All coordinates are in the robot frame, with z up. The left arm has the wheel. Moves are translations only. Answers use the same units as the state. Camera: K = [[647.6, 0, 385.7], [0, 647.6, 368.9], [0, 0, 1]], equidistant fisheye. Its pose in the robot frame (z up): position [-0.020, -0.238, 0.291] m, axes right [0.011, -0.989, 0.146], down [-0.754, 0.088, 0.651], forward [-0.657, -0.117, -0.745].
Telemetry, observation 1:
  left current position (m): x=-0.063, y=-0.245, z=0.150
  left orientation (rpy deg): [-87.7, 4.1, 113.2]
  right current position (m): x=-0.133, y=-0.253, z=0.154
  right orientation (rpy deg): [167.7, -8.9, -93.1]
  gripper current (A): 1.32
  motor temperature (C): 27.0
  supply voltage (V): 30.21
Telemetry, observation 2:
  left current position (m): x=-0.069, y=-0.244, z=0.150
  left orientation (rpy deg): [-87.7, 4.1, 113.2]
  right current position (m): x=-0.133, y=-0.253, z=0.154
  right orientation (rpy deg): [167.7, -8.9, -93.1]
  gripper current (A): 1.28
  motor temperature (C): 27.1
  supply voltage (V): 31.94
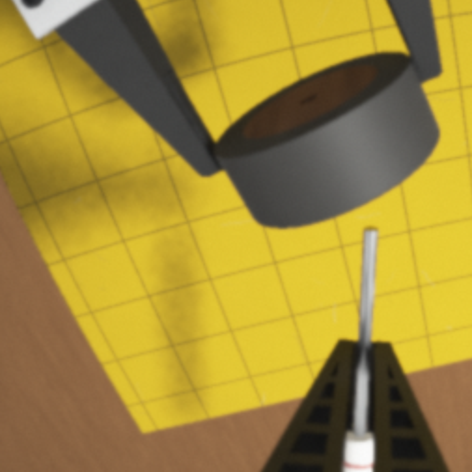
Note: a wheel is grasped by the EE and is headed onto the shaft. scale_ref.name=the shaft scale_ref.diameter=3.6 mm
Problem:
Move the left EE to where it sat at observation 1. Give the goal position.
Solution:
x=-0.063, y=-0.245, z=0.150
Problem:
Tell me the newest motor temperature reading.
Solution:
27.1 C
